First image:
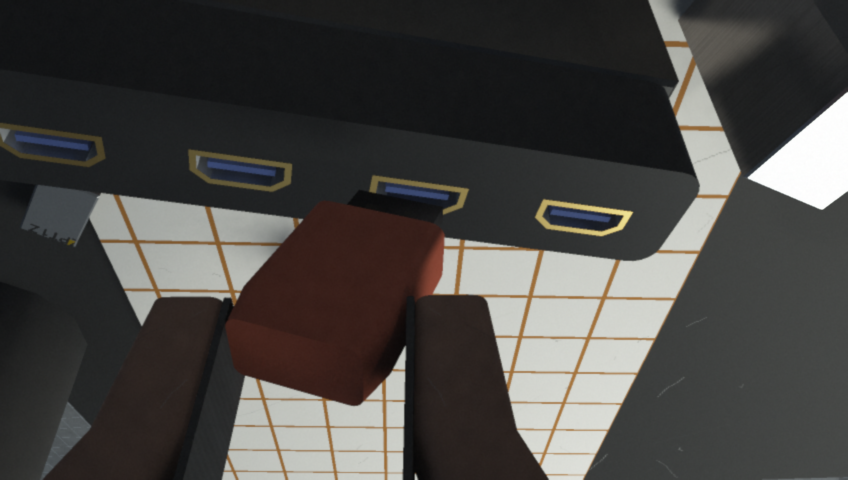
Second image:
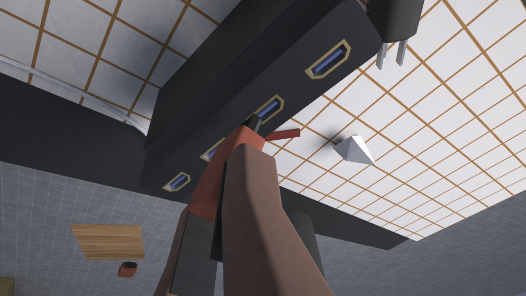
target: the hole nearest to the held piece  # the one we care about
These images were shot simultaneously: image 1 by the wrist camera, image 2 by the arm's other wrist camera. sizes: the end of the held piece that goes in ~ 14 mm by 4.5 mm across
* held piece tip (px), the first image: [400, 209]
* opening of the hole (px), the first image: [417, 196]
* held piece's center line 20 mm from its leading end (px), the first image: [350, 282]
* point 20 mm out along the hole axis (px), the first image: [416, 288]
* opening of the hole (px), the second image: [266, 111]
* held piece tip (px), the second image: [249, 124]
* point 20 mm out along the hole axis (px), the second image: [272, 146]
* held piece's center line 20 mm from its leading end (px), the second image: [229, 167]
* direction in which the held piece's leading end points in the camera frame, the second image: [0.31, -0.76, 0.57]
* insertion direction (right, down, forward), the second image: [-0.10, -0.72, 0.68]
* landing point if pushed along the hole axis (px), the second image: [247, 108]
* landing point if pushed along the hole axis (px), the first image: [402, 165]

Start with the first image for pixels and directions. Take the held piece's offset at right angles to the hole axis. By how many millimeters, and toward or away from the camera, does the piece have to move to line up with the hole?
7.5 mm away from the camera.

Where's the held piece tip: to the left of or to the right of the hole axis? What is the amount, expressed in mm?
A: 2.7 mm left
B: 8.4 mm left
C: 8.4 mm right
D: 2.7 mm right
A

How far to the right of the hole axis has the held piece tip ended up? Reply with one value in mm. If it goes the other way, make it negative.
-2.7

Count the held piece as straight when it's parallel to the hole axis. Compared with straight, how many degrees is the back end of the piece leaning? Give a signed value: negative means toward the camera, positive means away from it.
-15°

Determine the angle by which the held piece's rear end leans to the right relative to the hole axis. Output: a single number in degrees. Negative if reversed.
-19

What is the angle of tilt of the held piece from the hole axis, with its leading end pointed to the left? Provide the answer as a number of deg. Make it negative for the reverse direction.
-19

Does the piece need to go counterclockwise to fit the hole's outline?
No

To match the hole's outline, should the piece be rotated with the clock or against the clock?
with

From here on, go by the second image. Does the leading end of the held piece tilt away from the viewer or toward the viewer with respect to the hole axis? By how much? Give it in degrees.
5 deg toward

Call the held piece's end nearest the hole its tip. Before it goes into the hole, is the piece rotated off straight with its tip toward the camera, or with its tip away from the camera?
It's rotated with its tip toward the camera.
